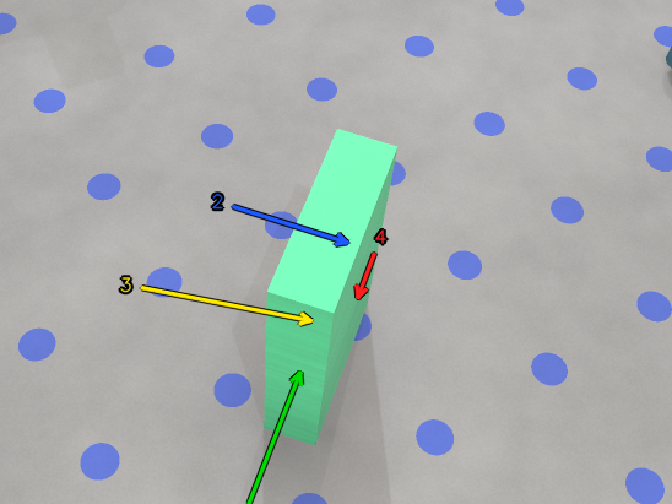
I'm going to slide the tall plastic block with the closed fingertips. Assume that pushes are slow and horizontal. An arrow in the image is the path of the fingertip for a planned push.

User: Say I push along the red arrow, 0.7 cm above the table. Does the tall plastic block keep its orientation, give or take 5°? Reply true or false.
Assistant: true
